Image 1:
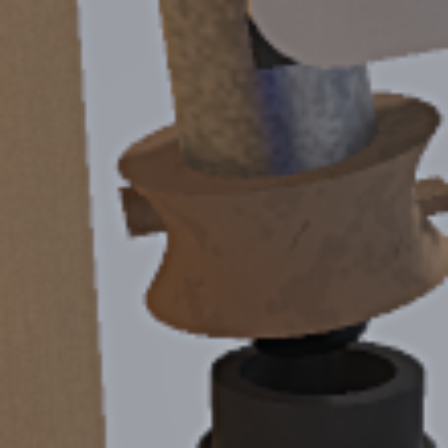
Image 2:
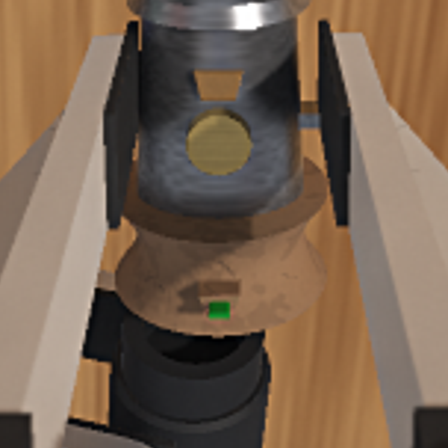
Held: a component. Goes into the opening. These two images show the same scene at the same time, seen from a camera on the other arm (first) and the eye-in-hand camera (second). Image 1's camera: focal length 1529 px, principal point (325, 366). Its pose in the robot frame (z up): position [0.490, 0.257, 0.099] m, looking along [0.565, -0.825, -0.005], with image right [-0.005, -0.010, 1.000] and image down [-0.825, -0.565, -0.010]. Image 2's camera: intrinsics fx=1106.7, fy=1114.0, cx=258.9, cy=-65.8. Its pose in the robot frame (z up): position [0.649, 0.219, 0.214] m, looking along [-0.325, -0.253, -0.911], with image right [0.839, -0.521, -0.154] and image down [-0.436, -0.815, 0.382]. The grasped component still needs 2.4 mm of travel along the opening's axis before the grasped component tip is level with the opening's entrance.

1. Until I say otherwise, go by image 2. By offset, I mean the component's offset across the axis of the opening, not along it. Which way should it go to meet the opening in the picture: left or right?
Left
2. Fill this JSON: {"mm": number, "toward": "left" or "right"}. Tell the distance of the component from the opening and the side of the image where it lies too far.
{"mm": 3.5, "toward": "right"}
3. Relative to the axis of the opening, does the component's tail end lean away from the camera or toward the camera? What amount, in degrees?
Away, 10°
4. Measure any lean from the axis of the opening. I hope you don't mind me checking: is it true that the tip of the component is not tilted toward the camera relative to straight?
No
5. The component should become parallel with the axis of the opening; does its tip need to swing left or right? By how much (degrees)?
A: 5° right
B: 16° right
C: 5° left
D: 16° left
C
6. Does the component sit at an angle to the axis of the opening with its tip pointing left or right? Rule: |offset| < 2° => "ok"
Right
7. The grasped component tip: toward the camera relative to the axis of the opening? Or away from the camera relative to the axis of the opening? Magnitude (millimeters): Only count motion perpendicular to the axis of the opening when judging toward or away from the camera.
Away, 0.3 mm
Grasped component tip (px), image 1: (309, 332)
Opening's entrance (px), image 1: (317, 369)
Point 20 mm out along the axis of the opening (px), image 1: (319, 151)
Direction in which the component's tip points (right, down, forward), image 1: [0.14, 0.90, 0.42]
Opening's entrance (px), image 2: (194, 323)
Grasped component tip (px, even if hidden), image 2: (221, 310)
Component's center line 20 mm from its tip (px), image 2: (220, 177)
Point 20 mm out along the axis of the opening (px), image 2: (204, 206)
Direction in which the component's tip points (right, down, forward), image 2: [0.00, 0.97, 0.26]
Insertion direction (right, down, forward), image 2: [-0.09, 0.90, 0.42]
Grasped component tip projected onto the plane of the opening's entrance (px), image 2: (220, 324)
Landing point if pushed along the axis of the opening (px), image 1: (309, 357)
